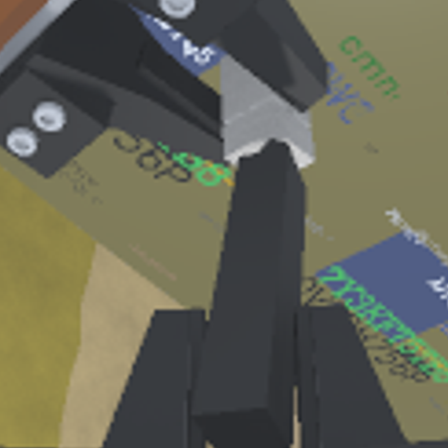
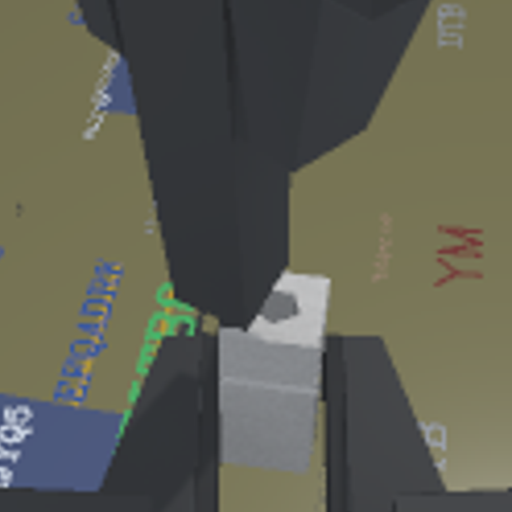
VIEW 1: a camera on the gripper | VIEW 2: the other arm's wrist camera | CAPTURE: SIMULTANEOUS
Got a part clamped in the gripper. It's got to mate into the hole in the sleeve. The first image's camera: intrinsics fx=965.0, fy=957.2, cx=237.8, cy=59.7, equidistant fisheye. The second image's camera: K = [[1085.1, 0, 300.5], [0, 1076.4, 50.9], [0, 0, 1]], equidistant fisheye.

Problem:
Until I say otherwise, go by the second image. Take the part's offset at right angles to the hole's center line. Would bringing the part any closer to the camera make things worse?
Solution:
Yes
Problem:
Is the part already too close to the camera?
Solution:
Yes
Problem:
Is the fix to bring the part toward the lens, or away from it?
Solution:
Away from the lens, 3.3 mm.
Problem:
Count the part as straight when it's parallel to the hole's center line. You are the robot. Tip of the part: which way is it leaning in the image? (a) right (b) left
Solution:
a
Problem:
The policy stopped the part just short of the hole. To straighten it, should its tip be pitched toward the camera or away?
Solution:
Its tip should be pitched toward the camera.
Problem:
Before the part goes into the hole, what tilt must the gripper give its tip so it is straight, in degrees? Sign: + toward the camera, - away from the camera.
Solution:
+14°
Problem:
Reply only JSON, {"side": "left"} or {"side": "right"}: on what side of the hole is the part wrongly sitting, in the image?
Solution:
{"side": "left"}
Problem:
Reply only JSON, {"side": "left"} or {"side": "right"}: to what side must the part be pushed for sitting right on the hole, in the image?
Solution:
{"side": "right"}
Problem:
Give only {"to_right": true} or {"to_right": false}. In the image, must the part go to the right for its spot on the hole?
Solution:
{"to_right": true}
